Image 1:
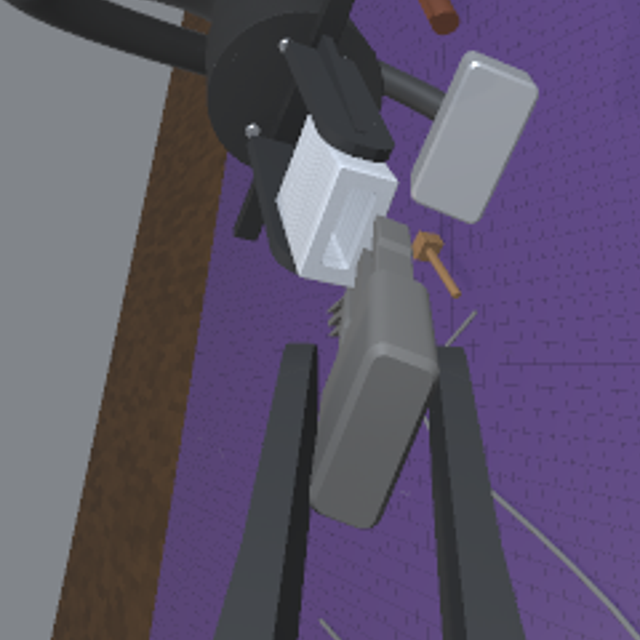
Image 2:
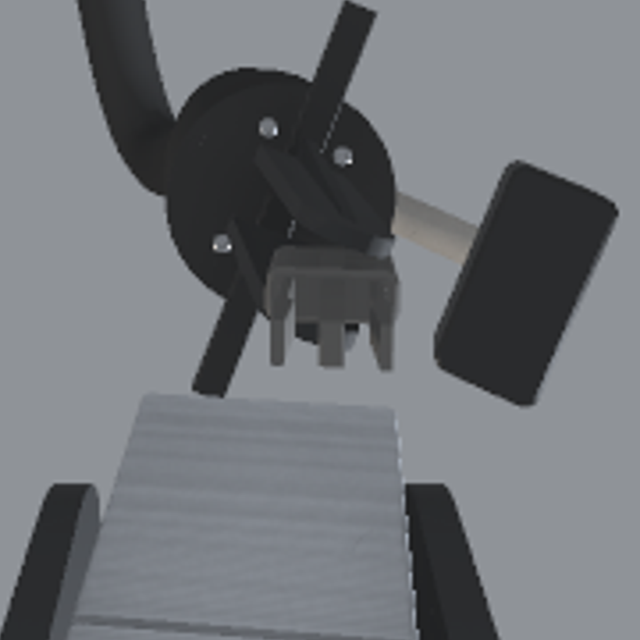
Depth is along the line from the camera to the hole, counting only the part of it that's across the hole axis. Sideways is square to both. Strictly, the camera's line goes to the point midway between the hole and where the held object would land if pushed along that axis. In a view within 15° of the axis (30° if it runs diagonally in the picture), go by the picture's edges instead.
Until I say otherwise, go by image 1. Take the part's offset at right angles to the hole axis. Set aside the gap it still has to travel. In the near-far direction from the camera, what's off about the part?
It's too near the camera.

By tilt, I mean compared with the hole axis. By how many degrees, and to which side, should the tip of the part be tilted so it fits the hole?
12° to the left

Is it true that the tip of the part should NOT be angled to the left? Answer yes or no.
no

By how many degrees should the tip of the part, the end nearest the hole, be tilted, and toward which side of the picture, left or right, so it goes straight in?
12° to the left

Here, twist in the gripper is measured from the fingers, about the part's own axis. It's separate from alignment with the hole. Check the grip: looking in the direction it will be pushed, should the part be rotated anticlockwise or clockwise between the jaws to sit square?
It should be rotated anticlockwise between the jaws.

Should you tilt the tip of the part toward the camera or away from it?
toward

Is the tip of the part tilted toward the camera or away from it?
away

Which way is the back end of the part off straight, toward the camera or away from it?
Toward the camera, by 13°.
